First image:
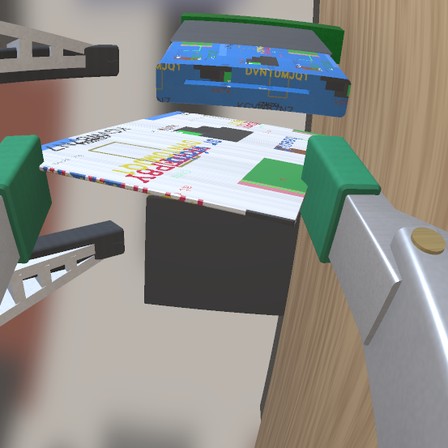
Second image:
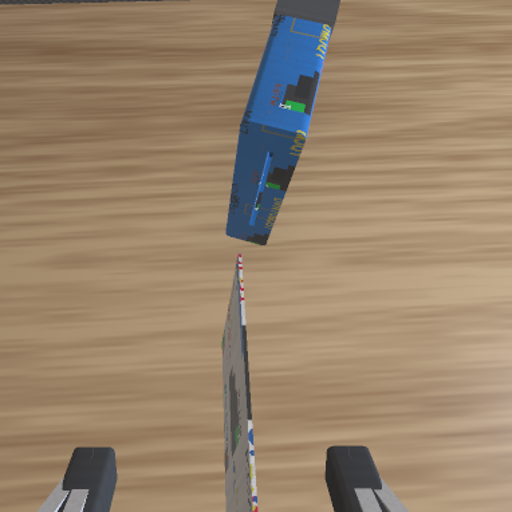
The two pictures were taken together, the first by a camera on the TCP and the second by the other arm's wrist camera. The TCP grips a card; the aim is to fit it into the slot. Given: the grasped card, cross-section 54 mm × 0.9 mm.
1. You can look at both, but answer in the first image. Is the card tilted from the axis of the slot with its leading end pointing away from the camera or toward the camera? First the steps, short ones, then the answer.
Leading end at (249, 122)
50 mm back along its center line: (199, 146)
If it were straight, that would be at (252, 207)
The difference has a component of 54.8 px toward the camera
At about 3.61 px/mm, that's 54.8 / 3.61 = 15.2 mm
Its tail end leans asin(15.2 / 50) = 18° that way, so its leading end points away from the camera
Final answer: away
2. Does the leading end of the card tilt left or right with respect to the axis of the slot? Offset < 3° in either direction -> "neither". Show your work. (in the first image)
Leading end at (249, 122)
50 mm back along its center line: (199, 146)
If it were straight, that would be at (252, 207)
The difference has a component of 49.4 px left
At about 4.22 px/mm, that's 49.4 / 4.22 = 11.7 mm
Its tail end leans asin(11.7 / 50) = 14° that way, so its leading end points right
Final answer: right
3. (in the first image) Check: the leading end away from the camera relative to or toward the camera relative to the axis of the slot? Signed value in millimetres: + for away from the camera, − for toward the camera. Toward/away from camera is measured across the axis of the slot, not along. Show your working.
The first image: leading end at (249, 122), slot at (247, 85)
The second image: leading end at (230, 303), slot at (260, 195)
Let g be the gap along the axis, d the offset away from the first image's camera, and s the offset to the right in the first image
s ≈ 0.0 mm
In the first image it looks 12.9 mm out along the axis: 0.32 g + 0.95 d = 12.9
In the second image it looks 35.1 mm out along the axis: 0.88 g + 0.06 d + 0.47 s = 35.1
Solving: g = 39.9 mm, d = 0.1 mm
Final answer: 0.1
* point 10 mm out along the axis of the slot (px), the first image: (247, 93)
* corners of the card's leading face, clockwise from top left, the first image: (181, 111), (322, 134), (321, 137), (180, 114)
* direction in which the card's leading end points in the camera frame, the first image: [0.38, -0.31, 0.87]
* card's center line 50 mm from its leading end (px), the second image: (237, 500)
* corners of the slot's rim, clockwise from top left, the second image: (268, 153), (273, 155), (253, 225), (250, 224)
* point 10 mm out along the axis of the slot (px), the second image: (253, 219)
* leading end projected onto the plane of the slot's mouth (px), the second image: (259, 195)
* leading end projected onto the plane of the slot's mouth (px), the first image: (247, 86)
